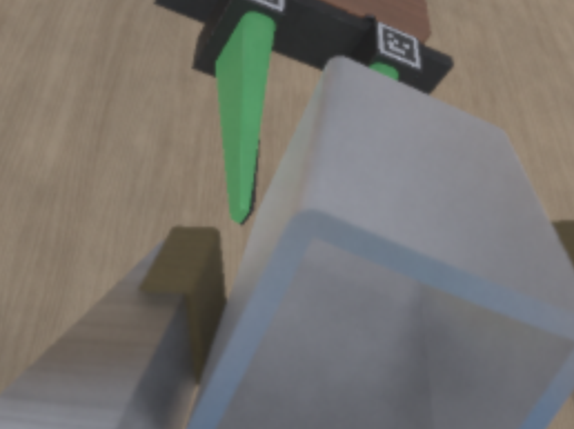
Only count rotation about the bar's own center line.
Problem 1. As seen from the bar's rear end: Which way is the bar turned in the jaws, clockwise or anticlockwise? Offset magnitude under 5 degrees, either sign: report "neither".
Clockwise
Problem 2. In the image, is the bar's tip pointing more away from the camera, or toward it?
Away
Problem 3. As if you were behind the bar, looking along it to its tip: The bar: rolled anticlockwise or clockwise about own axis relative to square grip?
Clockwise
